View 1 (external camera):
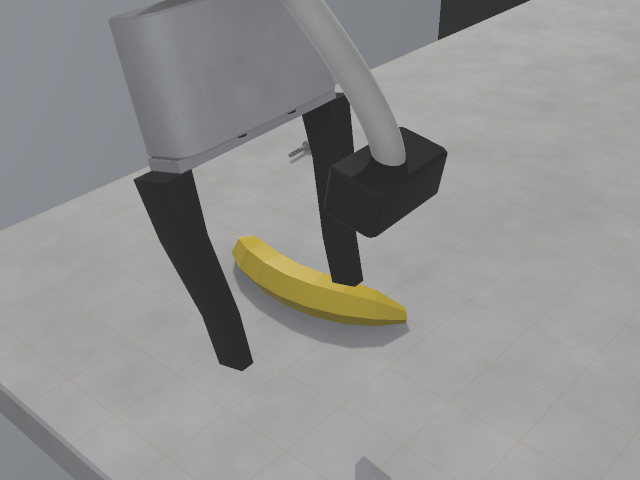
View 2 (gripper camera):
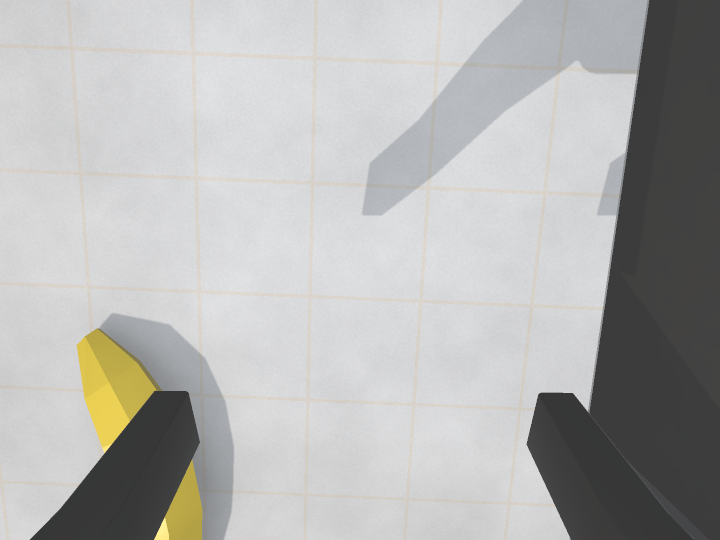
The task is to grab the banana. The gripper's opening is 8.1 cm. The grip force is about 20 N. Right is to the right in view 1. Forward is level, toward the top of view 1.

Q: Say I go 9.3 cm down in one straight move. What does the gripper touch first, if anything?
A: The table
